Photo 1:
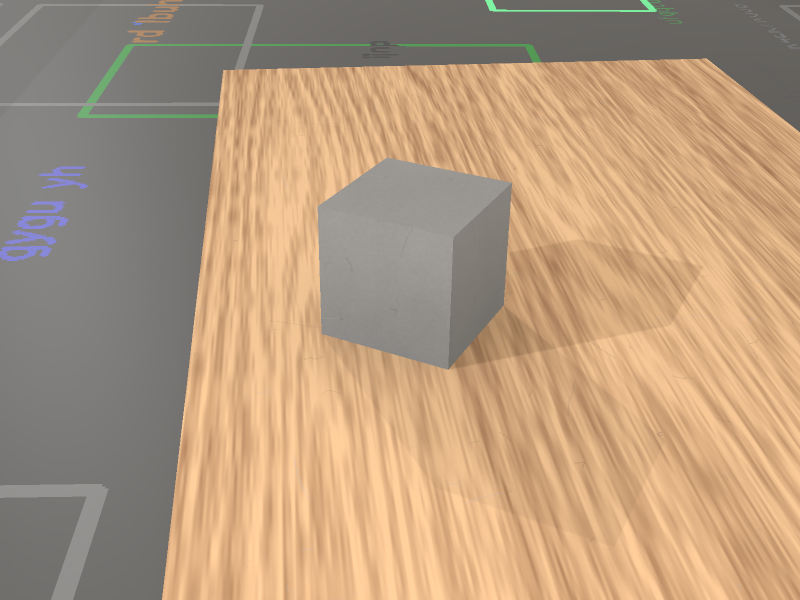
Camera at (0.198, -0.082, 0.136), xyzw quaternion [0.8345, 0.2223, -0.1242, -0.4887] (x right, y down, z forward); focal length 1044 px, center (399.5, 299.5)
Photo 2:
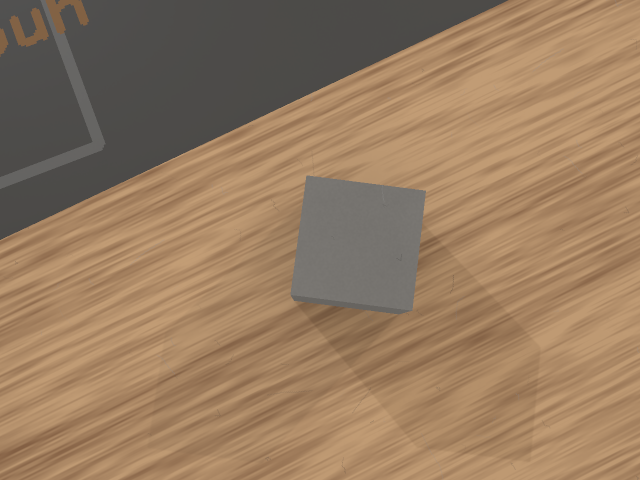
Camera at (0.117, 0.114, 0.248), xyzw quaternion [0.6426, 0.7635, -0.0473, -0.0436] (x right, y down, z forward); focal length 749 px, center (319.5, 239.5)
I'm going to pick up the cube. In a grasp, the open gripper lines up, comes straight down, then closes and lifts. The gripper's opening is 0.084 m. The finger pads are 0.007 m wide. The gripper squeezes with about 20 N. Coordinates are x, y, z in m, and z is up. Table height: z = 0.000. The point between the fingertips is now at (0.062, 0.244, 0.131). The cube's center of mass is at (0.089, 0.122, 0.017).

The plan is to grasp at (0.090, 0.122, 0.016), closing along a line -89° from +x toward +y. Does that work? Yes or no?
Yes
